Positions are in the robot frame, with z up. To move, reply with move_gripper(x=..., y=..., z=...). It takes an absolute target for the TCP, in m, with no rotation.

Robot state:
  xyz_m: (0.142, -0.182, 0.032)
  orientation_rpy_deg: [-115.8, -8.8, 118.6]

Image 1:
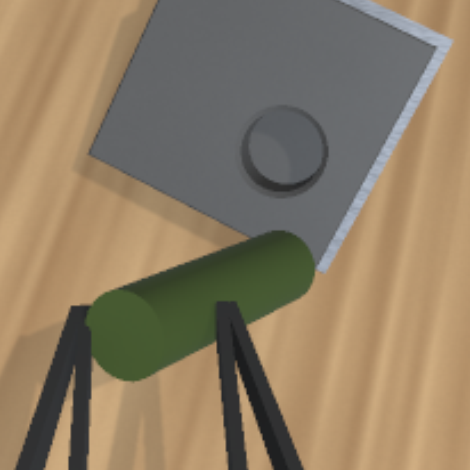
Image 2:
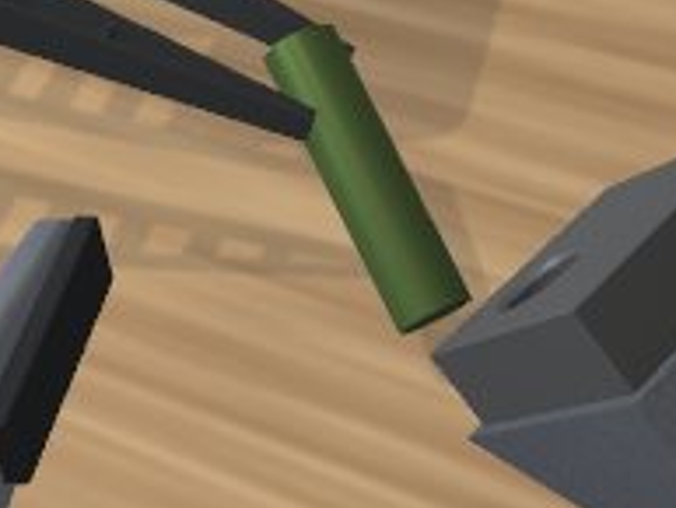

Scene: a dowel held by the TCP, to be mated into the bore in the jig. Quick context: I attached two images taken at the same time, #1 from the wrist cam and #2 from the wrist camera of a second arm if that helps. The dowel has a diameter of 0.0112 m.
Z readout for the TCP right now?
0.032 m
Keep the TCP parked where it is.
move_gripper(x=0.142, y=-0.182, z=0.032)
